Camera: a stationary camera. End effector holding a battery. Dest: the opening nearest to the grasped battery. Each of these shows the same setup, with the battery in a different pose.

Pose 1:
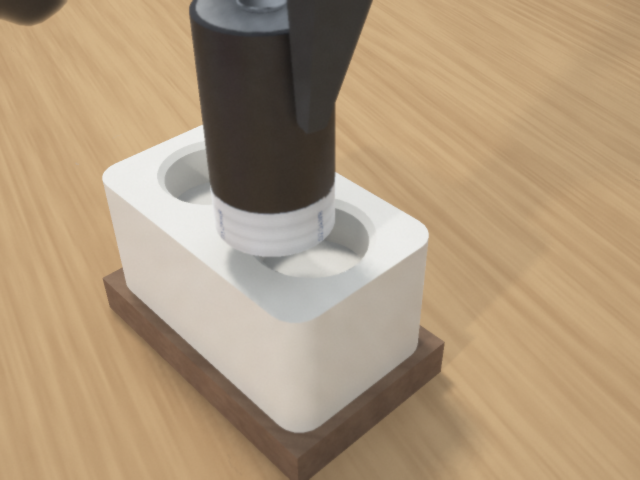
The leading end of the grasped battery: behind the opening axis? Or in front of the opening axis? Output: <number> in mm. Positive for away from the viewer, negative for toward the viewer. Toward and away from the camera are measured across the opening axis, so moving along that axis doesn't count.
-5.7
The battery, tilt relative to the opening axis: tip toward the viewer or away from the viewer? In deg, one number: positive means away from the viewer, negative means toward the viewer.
0
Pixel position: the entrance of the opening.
(311, 234)

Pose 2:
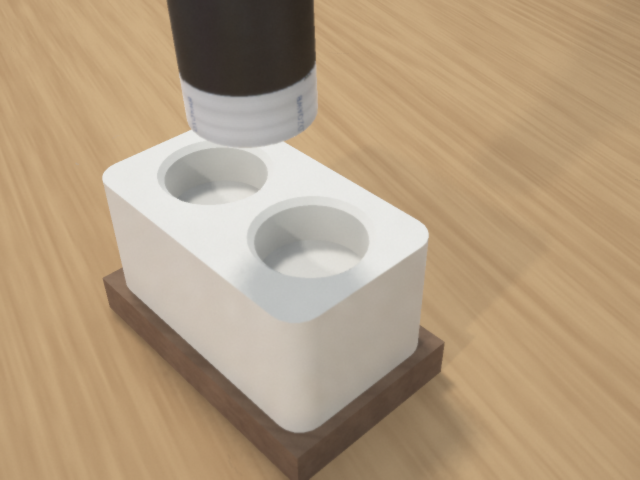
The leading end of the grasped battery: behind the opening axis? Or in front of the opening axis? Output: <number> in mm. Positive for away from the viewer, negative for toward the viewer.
-1.7
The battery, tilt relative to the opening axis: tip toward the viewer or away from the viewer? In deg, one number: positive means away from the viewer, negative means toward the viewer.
2
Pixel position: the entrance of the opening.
(311, 234)

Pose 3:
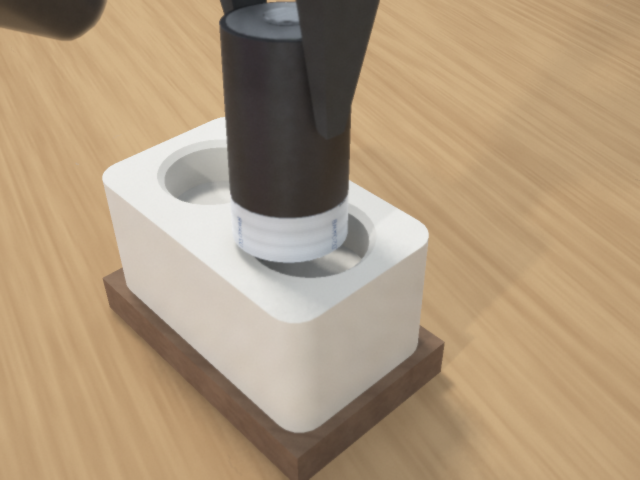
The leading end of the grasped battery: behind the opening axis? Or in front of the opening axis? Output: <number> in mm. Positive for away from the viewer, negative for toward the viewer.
-0.5
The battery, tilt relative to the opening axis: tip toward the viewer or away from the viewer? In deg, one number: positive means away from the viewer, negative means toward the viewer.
-7
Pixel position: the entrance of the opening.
(311, 234)

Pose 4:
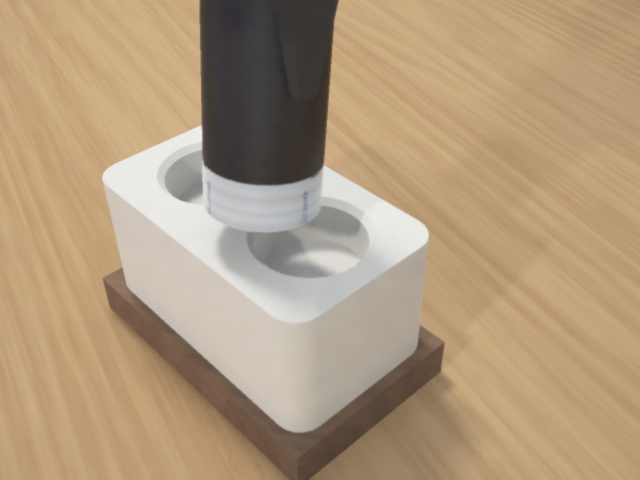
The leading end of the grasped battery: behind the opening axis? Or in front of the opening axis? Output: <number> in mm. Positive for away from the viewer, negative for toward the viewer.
1.5
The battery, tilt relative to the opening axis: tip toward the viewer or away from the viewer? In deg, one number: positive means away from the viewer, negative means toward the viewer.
-8
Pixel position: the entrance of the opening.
(311, 234)

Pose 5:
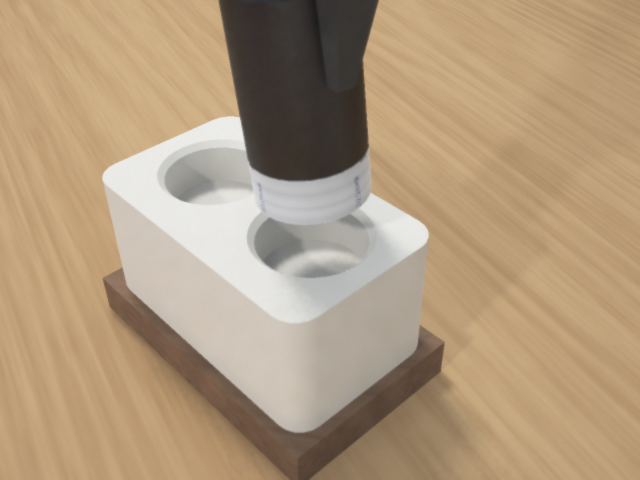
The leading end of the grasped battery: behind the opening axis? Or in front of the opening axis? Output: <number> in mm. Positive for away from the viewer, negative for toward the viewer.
2.4
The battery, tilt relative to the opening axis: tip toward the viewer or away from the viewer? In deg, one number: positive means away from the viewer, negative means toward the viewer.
-1
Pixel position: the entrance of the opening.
(311, 234)

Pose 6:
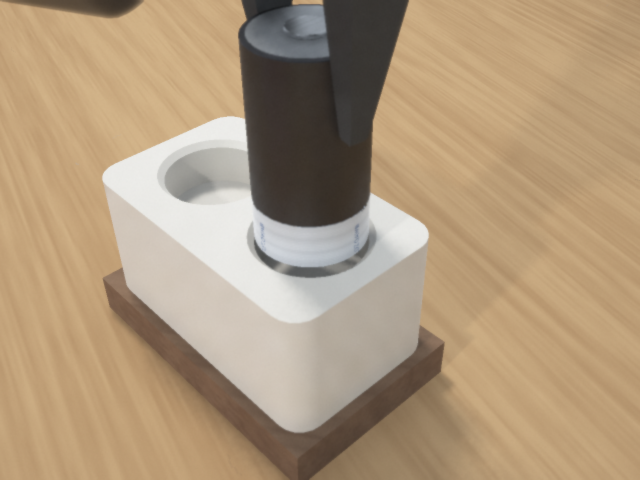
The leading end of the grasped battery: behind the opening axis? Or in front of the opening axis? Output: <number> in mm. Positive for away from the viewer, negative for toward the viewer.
0.0
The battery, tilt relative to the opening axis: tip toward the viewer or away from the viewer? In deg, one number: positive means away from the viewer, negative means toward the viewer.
0
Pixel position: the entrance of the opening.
(311, 234)

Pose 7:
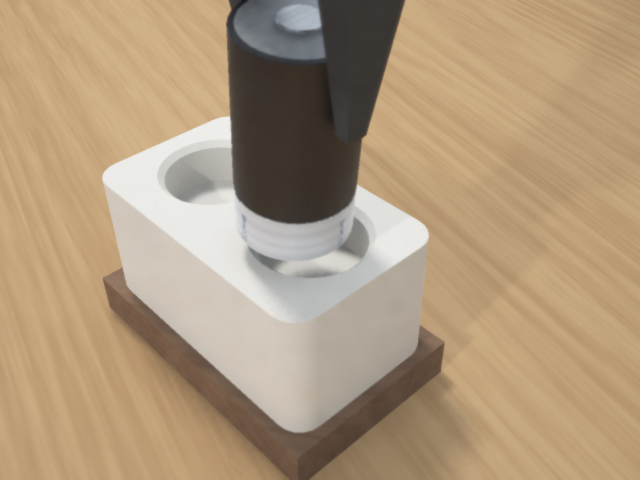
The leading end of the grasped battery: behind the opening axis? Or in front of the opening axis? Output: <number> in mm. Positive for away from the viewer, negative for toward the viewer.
-3.0
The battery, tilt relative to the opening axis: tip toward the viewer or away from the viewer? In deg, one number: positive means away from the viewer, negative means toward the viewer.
7
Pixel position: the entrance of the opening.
(311, 234)

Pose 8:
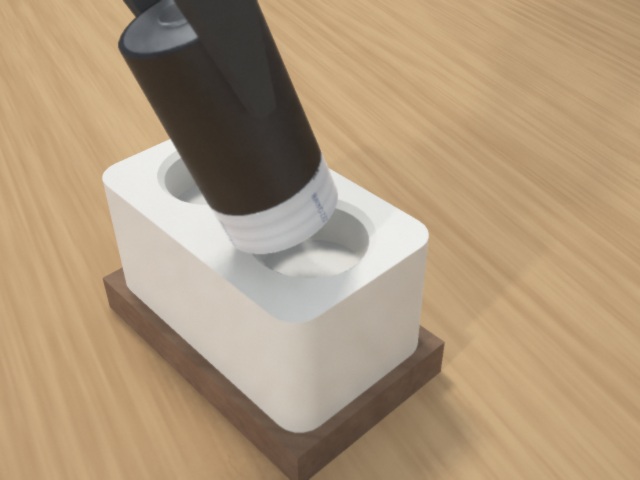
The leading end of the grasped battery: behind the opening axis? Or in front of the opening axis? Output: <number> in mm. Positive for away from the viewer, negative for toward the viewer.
-4.3
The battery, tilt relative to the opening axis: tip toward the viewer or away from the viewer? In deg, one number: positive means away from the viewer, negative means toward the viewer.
2
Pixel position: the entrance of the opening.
(311, 234)
